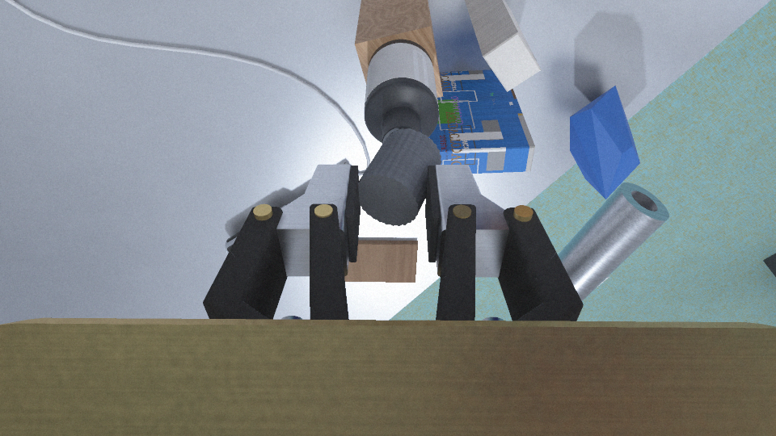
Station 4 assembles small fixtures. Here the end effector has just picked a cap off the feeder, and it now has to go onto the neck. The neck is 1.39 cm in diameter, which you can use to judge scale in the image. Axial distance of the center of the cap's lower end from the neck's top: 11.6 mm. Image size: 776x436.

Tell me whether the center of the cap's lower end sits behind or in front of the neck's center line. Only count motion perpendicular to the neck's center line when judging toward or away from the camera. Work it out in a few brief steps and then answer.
Leading end at (412, 154), neck at (402, 144)
Gap along the axis ≈ 11.6 mm
Pushed straight on, it lands at (411, 135)
Its miss has a component of 8.4 px toward the viewer
Scale that way ≈ 2.5 px/mm
Offset = 8.4 / 2.5 = 3.4 mm
Answer: In front
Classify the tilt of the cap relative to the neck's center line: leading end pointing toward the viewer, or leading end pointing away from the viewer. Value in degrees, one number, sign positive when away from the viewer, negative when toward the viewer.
-3
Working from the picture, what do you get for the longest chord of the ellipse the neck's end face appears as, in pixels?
40 px
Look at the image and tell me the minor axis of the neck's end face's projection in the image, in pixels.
34 px
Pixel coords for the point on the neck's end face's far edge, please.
(402, 160)
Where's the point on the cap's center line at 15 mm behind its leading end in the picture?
(395, 184)
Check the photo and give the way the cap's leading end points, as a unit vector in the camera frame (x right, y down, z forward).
[0.36, -0.68, 0.64]
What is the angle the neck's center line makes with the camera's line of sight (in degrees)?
33°
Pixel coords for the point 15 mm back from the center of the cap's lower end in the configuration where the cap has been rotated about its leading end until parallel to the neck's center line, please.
(413, 183)
